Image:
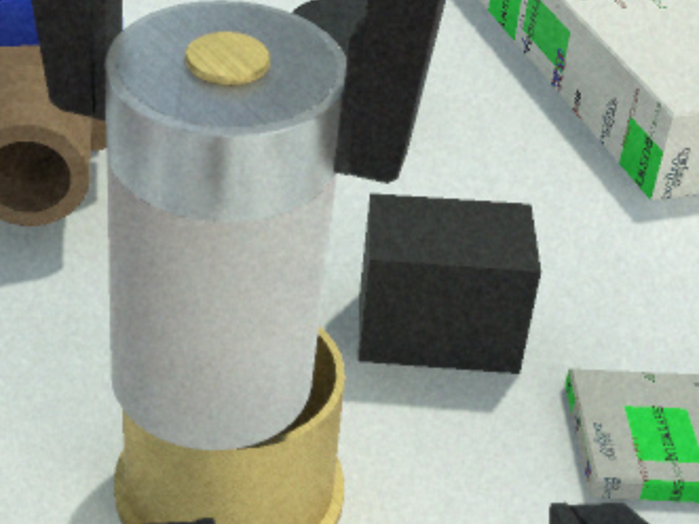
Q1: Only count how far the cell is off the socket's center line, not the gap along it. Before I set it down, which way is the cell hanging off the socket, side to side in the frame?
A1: Left
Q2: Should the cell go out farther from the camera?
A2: Yes
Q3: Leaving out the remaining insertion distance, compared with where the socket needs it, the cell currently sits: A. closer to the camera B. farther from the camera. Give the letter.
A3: A
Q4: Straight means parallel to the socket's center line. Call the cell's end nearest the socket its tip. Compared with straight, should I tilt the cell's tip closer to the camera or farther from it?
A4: Closer to the camera.
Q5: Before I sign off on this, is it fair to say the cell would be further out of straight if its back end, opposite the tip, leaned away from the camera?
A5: No
